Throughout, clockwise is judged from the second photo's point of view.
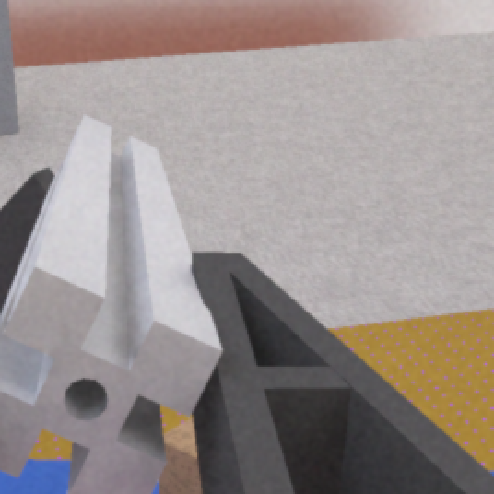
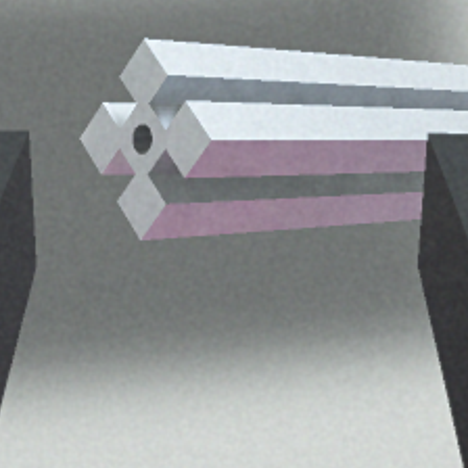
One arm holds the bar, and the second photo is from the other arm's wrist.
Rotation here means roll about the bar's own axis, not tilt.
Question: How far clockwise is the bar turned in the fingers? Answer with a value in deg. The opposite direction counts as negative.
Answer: -24.4

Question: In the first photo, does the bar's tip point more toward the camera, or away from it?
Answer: Away

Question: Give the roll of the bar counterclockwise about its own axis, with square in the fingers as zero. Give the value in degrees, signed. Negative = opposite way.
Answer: 24.4

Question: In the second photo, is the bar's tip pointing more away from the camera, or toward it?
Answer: Toward
